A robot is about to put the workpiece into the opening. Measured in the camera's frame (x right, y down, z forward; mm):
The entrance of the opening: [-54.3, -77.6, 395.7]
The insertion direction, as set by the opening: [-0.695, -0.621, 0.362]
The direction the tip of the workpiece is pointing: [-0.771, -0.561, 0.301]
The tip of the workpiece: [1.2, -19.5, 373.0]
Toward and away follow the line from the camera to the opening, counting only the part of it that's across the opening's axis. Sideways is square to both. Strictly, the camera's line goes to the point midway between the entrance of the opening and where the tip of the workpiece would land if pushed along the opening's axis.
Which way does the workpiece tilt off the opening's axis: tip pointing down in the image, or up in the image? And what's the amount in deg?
down, 5 degrees

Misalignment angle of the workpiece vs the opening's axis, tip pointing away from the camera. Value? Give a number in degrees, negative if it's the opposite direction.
-4

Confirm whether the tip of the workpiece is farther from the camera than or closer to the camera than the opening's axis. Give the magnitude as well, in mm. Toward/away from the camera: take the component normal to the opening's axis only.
farther, 7.6 mm

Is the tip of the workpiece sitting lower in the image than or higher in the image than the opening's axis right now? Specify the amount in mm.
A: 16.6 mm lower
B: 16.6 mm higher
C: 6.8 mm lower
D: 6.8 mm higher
C
